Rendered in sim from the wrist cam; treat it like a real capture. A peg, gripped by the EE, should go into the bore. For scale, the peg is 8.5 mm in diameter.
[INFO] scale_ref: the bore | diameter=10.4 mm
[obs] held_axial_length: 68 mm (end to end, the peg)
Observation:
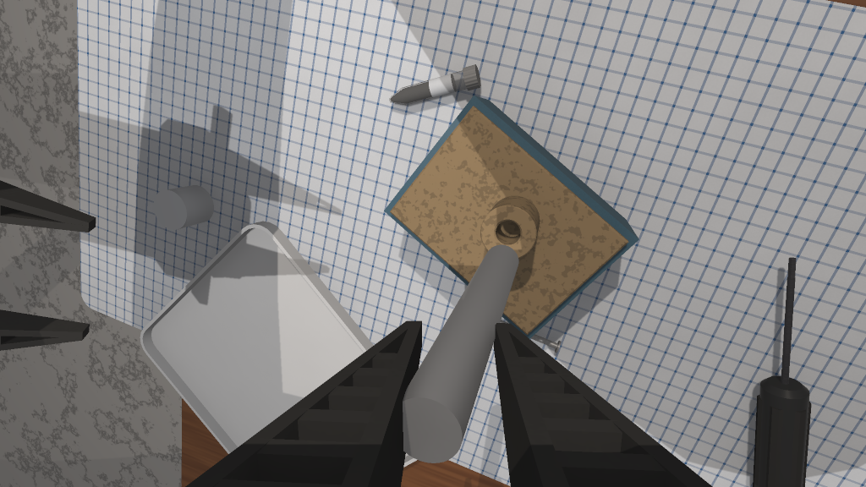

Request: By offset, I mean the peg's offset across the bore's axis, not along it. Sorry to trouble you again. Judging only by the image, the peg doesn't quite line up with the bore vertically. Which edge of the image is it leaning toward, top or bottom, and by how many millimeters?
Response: Top, 10.5 mm

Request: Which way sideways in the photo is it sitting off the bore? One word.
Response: right
